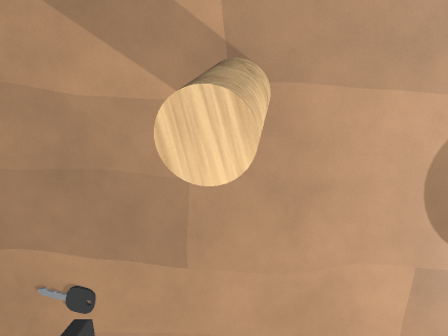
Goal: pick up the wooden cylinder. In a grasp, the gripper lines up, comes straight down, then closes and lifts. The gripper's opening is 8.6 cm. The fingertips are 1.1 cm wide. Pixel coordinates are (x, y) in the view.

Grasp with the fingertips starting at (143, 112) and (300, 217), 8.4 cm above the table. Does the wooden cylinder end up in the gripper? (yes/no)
no
